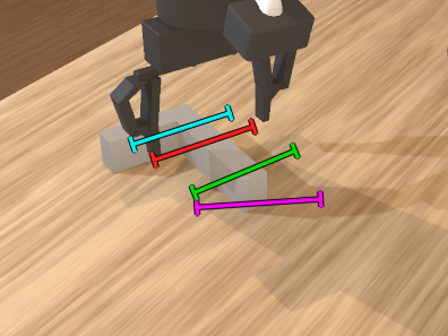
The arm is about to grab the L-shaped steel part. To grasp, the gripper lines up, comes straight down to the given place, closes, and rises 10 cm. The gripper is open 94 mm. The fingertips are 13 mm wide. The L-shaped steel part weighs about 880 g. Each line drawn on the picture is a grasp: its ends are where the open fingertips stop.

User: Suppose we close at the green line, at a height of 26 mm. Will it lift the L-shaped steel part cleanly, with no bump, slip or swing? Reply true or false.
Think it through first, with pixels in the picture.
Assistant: Open fingertips: (194, 192) and (294, 150)
Way in: clear.
The fingers overlap it by 4 mm from their tips.
Width at the pads: 20 mm
Once gripped, the pads press on it head-on.
Weight: about 880 g
Center of mass: (188, 150), 66 mm horizontally from the middle of where it's gripped
That's more twist than the pads can resist.
Answer: false
